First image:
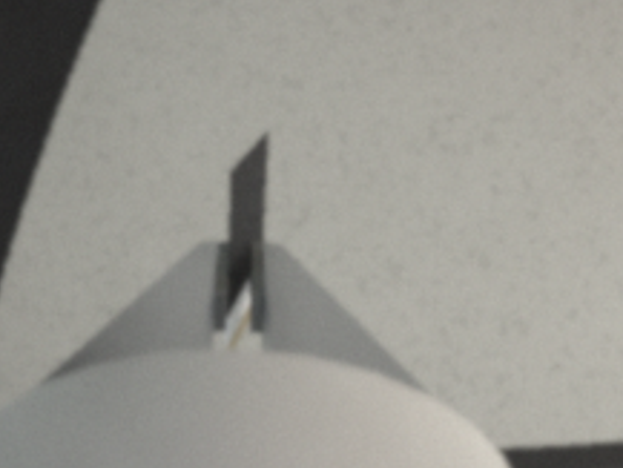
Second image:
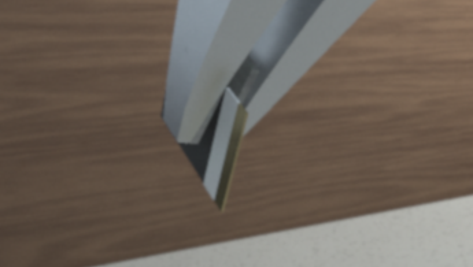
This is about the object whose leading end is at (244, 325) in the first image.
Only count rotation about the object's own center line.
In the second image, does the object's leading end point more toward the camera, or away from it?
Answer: Toward
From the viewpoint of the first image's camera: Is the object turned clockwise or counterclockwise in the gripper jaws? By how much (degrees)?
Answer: Clockwise, 14 degrees
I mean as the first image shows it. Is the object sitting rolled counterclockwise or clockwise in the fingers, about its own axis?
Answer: Clockwise
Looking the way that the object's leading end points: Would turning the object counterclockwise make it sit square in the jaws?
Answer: Yes
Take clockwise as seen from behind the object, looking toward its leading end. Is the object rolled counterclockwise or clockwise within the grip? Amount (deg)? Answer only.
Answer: Clockwise, 14 degrees
